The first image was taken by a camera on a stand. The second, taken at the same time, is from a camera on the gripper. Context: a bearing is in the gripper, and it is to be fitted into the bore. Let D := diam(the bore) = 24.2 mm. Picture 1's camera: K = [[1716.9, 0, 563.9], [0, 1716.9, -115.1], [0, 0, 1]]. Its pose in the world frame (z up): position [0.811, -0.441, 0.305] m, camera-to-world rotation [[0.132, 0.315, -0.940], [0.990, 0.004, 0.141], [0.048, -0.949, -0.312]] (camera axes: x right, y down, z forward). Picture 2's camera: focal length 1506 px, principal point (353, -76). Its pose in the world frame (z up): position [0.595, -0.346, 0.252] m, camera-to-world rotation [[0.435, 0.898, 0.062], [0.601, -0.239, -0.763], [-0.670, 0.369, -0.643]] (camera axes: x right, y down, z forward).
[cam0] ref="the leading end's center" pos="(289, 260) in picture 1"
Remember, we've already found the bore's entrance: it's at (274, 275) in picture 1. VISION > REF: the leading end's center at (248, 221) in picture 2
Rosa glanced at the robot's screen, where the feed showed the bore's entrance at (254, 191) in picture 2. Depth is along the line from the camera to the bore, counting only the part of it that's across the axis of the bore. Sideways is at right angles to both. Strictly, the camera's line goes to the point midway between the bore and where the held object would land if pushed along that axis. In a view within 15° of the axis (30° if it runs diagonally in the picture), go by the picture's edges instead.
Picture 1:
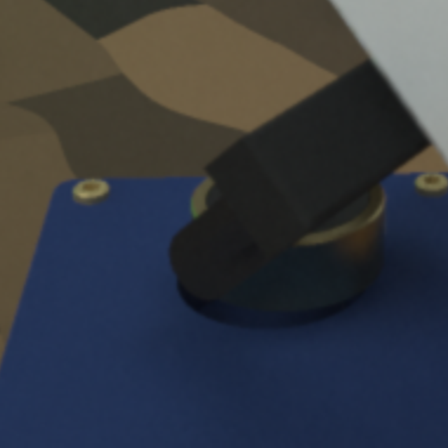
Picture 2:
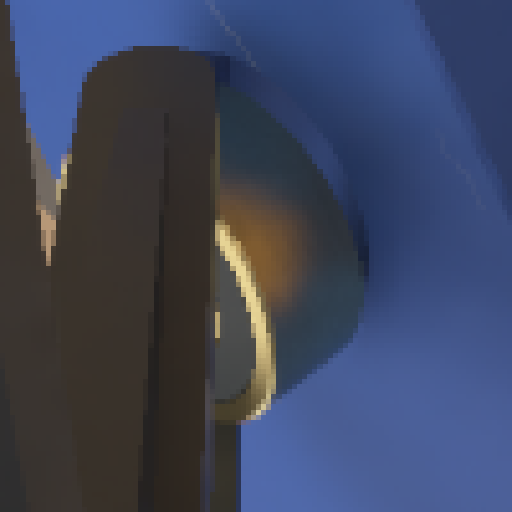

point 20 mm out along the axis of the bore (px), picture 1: (273, 133)
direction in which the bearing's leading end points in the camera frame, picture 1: [-0.04, 0.95, 0.30]
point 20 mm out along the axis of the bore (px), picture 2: (51, 328)
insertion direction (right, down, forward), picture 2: [0.67, -0.37, 0.64]
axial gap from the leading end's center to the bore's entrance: 2.9 mm
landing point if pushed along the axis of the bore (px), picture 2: (274, 202)
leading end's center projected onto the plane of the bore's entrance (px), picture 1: (289, 280)
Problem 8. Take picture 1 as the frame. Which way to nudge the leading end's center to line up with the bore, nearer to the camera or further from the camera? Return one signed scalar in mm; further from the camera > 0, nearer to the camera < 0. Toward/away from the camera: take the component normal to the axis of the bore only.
1.3
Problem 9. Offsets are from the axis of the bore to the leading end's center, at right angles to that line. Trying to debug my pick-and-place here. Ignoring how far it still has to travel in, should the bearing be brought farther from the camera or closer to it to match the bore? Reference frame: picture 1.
Farther
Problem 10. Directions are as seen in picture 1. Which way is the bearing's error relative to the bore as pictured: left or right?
Right
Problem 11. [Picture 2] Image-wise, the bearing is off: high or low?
Low
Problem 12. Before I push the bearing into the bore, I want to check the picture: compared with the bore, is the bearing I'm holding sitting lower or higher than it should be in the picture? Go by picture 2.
lower
